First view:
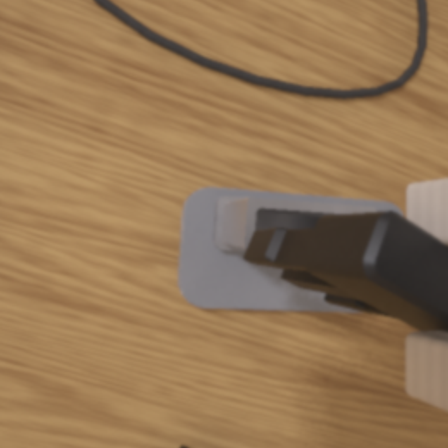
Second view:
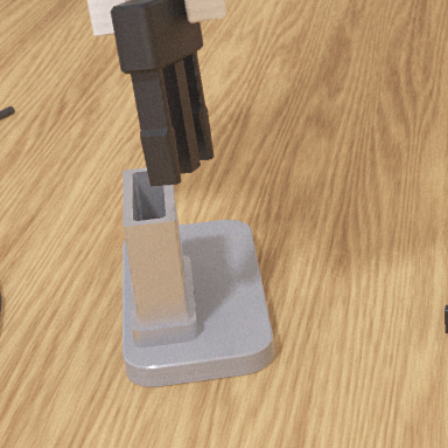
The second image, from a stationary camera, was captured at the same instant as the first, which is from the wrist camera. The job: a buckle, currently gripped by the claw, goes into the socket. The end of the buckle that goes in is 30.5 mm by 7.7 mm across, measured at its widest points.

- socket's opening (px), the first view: [312, 227]
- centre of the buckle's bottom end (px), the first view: [294, 268]
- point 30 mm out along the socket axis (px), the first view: [371, 229]
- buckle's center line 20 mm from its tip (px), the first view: [347, 274]
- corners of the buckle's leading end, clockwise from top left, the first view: [254, 229], [342, 276], [332, 305], [242, 259]
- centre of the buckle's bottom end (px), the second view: [183, 171]
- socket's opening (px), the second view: [148, 194]
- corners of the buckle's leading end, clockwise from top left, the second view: [149, 186], [188, 158], [214, 156], [177, 184]
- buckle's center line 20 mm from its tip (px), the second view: [170, 96]
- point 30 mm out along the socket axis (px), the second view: [133, 90]
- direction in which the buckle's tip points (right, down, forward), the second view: [0.13, 0.95, 0.27]
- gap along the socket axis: 8.9 mm
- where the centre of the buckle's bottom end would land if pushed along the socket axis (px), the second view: [187, 201]
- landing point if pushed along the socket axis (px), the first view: [282, 264]
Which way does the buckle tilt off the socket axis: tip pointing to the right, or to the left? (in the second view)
right
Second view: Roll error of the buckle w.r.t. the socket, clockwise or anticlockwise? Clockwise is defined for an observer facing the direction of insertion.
clockwise
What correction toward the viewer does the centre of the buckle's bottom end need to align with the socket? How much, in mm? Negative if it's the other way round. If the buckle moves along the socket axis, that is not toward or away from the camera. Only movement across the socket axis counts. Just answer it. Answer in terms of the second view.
-7.8
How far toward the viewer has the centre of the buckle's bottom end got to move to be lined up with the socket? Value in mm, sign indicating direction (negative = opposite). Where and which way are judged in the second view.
-7.8
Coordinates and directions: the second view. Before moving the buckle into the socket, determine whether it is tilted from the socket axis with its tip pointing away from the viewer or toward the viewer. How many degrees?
11° toward
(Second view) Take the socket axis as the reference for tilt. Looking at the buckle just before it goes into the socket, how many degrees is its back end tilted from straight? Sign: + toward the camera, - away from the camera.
-11°
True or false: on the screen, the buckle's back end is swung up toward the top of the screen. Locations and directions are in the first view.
True
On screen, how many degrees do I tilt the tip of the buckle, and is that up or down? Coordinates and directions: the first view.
3°, up
